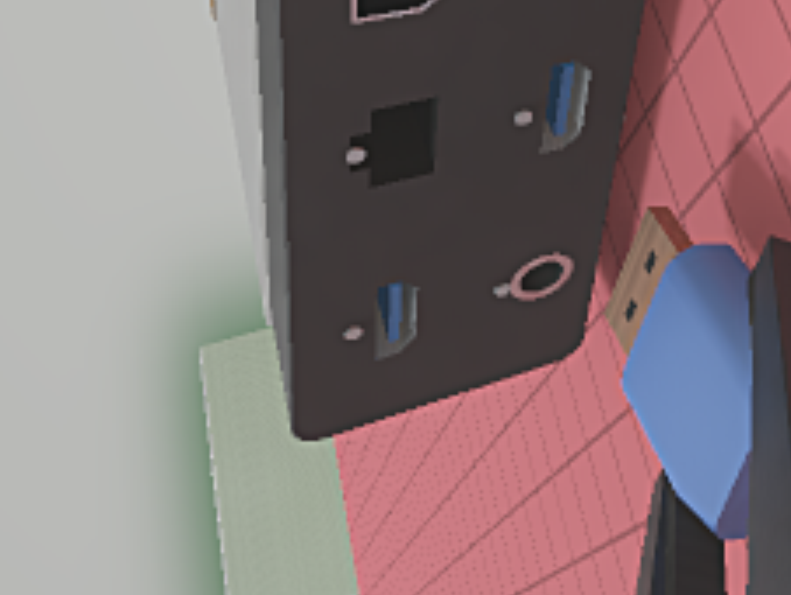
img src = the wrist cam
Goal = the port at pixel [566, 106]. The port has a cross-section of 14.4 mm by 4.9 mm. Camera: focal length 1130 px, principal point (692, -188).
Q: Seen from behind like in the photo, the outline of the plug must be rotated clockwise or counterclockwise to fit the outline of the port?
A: counterclockwise
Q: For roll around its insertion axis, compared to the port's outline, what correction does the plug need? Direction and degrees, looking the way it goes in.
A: Counterclockwise 19°
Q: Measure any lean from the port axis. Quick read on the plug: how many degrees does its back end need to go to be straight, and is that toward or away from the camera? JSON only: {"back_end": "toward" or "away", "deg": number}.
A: {"back_end": "away", "deg": 10}
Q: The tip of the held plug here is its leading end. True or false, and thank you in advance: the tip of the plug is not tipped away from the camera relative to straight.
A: False
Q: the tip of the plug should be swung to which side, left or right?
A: right
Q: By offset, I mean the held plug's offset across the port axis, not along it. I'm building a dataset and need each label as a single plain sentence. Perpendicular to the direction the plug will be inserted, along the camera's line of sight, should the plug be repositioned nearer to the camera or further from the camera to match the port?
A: It should be repositioned nearer to the camera.
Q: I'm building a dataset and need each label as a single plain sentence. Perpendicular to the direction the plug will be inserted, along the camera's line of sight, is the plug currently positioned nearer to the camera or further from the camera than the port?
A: It is positioned further from the camera.
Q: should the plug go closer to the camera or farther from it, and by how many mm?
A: closer to the camera, 7.3 mm
